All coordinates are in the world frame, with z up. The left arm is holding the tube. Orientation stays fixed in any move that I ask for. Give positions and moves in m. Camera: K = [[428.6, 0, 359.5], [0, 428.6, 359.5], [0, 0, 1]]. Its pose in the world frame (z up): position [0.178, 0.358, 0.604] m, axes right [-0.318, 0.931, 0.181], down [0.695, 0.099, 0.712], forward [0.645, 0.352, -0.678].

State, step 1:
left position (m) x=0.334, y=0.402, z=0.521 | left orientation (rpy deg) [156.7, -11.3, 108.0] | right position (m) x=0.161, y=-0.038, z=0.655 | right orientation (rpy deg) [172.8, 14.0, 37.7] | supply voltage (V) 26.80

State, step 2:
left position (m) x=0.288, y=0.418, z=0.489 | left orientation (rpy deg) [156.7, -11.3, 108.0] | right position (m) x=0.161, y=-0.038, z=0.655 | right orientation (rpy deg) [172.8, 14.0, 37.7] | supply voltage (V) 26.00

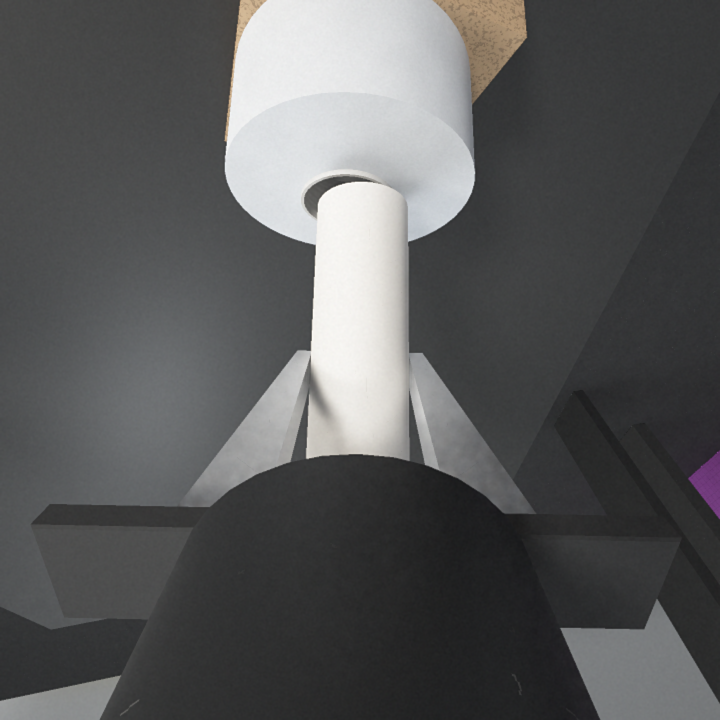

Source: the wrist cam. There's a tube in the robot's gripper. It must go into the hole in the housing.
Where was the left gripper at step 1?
x=0.334, y=0.402, z=0.521
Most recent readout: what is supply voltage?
26.00 V
